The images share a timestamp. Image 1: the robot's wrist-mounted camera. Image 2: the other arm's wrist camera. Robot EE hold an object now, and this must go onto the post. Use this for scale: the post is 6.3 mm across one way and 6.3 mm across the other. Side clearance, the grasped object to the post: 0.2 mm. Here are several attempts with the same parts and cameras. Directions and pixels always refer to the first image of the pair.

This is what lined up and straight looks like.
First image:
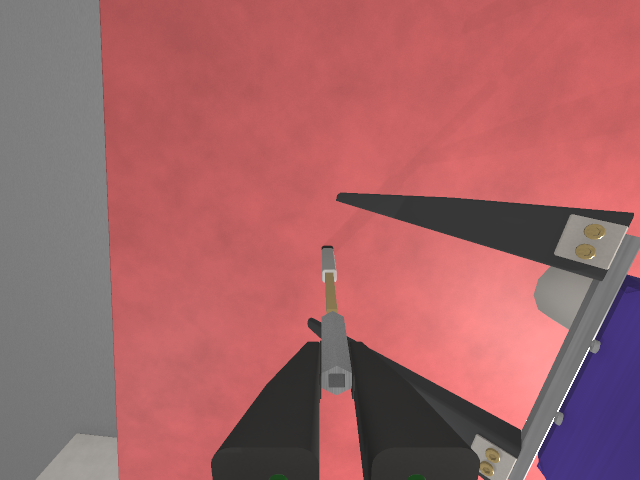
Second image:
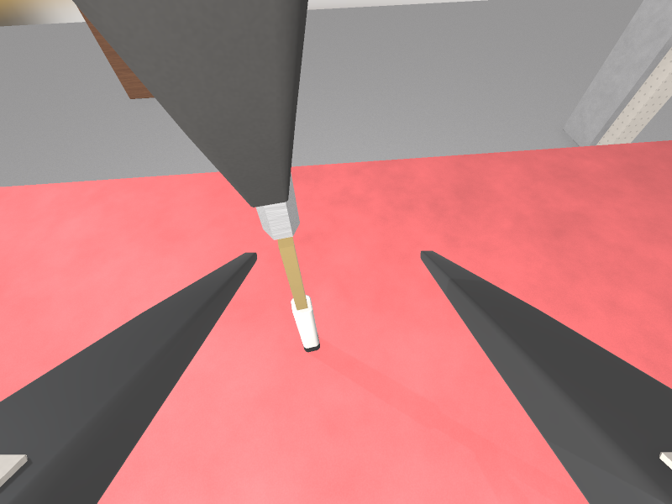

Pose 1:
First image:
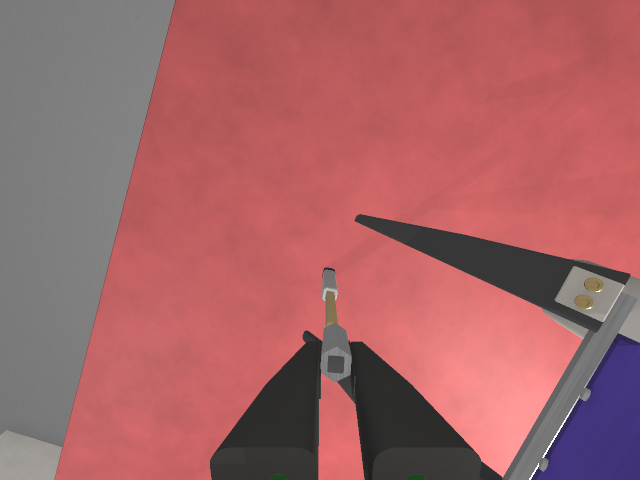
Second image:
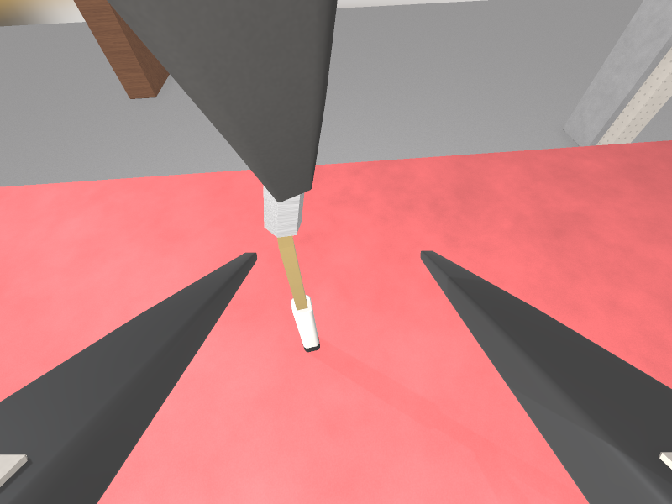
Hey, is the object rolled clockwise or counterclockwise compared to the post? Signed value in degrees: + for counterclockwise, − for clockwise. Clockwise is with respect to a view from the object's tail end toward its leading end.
7
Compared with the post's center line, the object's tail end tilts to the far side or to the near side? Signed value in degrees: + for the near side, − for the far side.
12
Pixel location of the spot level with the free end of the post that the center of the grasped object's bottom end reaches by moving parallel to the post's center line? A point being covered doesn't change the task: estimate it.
[333, 326]
